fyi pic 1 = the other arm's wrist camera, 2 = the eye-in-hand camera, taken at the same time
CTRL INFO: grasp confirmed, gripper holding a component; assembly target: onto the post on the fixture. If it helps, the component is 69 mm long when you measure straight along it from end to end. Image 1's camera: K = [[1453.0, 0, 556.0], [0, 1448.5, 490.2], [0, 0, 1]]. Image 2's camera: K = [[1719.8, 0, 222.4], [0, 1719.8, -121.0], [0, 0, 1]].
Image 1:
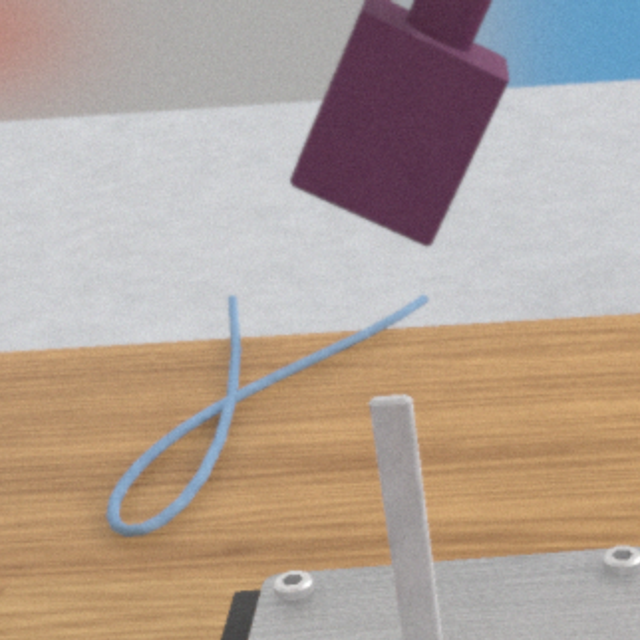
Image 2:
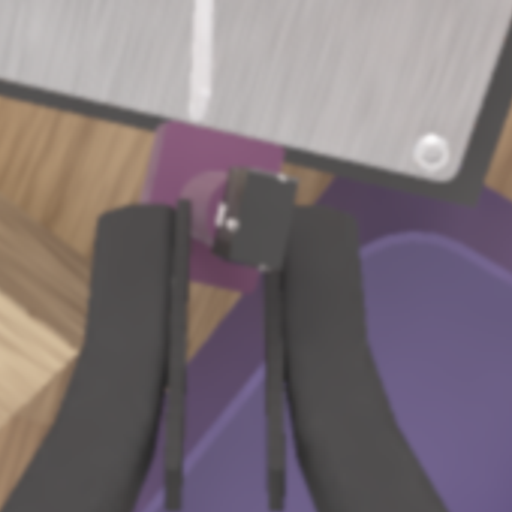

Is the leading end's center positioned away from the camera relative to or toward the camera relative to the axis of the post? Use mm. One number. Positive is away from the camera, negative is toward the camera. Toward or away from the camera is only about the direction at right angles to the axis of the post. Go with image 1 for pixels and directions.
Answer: 0.0
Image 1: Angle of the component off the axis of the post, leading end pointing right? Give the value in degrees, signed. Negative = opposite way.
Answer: -30
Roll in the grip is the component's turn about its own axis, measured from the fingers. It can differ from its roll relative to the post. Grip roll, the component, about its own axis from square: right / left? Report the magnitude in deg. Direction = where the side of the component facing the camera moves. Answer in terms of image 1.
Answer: left, 12°
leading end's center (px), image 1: (363, 200)
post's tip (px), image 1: (390, 397)
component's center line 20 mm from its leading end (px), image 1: (438, 32)
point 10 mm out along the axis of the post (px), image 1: (379, 319)
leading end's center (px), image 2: (196, 202)
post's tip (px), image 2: (200, 107)
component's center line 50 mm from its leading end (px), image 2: (239, 214)
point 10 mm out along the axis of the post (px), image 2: (198, 144)
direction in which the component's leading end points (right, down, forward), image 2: [-0.09, 0.16, 0.98]
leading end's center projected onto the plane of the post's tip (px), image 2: (200, 107)
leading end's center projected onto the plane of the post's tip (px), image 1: (390, 397)
